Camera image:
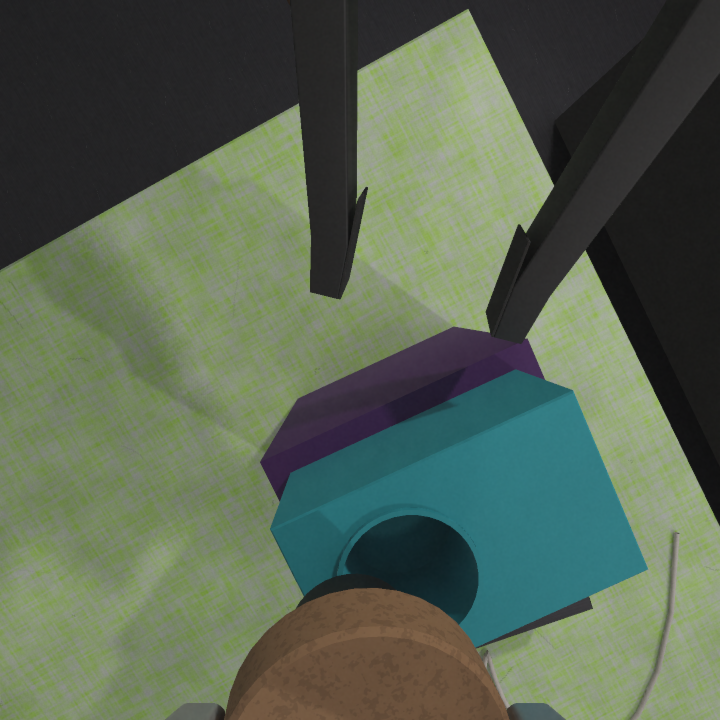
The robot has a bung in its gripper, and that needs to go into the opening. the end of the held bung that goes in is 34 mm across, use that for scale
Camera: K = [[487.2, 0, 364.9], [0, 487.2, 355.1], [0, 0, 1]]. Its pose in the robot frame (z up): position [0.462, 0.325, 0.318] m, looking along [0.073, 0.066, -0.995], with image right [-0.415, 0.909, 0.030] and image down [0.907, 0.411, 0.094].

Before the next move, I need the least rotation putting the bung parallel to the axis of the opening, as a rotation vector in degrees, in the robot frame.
[3, 4, 0]

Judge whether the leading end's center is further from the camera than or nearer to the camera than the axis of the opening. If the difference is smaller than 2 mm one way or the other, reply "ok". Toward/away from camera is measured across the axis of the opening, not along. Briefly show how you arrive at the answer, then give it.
Leading end at (351, 635), opening at (410, 581)
Gap along the axis ≈ 12.6 mm
Pushed straight in, it lands at (351, 601)
Its miss has a component of 13.9 px further from the camera
Scale that way ≈ 3.77 px/mm
Offset = 13.9 / 3.77 = 3.7 mm
=> Further

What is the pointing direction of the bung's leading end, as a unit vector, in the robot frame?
[0.07, -0.06, -1.00]

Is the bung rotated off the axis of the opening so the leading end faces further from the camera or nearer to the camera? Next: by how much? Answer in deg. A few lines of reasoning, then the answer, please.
Leading end at (351, 635)
20 mm back along its center line: (359, 702)
If it were straight, that would be at (351, 706)
The difference has a component of 2.8 px nearer to the camera
At about 5.0 px/mm, that's 2.8 / 5.0 = 0.6 mm
Its rear end leans asin(0.6 / 20) = 2° that way, so its leading end points further from the camera
=> Further, 2 deg

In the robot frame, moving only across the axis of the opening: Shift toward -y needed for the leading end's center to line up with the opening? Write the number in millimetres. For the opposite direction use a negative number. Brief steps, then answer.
Move to the right ≈ 15.5 mm, along [-0.51, 0.86, 0.00]
Move further from the camera ≈ -3.7 mm, along [0.86, 0.51, 0.00]
y: 15.5 × 0.86 + -3.7 × 0.51 = 11.4 mm
=> -11.4

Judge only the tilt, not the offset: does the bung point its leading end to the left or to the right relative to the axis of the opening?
Left

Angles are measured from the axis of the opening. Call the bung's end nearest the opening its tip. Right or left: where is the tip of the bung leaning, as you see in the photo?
left
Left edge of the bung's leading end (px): (287, 645)
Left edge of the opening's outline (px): (342, 588)
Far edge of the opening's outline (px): (417, 644)
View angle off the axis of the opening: 31 deg
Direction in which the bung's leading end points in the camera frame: [-0.11, -0.06, 0.99]
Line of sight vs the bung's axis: 33 deg
